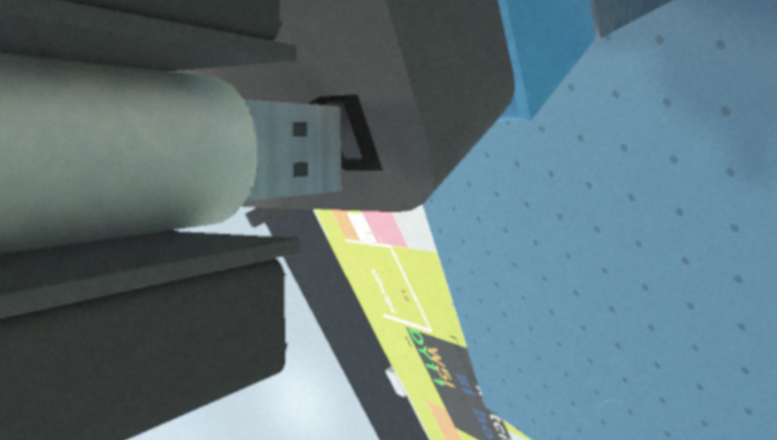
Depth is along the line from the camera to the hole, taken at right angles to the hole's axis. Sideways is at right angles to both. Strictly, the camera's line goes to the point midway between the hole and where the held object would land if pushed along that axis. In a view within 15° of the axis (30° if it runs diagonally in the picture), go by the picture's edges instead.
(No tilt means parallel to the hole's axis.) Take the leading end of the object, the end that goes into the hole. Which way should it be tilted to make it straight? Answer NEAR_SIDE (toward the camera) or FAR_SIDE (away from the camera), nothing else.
NEAR_SIDE
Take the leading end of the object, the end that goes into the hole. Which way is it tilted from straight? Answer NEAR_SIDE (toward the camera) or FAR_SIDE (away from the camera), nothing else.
FAR_SIDE
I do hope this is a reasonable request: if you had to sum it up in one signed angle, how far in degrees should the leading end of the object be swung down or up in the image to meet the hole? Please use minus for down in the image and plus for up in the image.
+24°
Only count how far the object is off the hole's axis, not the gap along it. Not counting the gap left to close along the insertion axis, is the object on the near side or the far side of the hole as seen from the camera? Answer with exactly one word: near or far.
far
